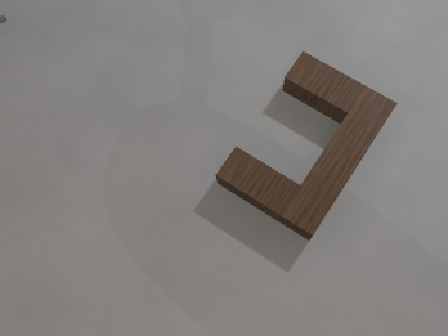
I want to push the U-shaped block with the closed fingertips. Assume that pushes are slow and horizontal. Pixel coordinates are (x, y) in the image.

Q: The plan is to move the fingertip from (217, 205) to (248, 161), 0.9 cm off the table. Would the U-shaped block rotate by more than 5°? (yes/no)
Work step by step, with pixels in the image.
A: In the image, it goes mostly up.
The center of mass is at (315, 149).
The push's line passes left of the center of mass.
Pushing up, left of the center of mass, turns it clockwise.
Answer: yes
